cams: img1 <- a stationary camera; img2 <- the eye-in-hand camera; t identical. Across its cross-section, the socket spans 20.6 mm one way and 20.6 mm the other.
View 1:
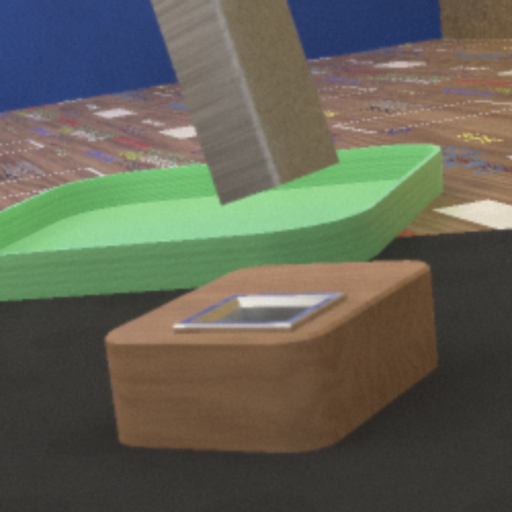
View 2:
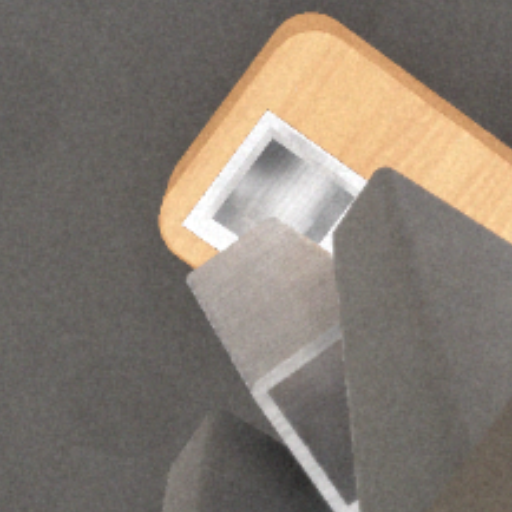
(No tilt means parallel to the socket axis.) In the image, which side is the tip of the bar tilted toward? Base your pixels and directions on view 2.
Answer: Left
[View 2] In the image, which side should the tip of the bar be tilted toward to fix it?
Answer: Right
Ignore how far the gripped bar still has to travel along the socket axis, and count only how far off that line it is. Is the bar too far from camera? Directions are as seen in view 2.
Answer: Yes
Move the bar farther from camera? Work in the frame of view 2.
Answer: No
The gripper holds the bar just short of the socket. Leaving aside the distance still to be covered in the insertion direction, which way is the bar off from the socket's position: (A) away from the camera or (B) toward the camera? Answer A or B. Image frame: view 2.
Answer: A
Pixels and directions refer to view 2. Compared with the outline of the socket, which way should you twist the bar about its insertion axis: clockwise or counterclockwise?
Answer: Twist it counterclockwise.
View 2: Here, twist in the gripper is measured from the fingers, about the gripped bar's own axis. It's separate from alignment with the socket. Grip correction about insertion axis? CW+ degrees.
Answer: -24°
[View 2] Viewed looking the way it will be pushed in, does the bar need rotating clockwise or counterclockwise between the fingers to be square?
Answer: counterclockwise
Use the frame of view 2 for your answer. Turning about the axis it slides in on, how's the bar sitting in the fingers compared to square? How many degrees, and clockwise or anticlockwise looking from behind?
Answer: 24 degrees clockwise
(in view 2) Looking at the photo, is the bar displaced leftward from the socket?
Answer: Yes
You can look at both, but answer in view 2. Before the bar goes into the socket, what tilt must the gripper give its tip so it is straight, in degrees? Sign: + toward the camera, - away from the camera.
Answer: +12°
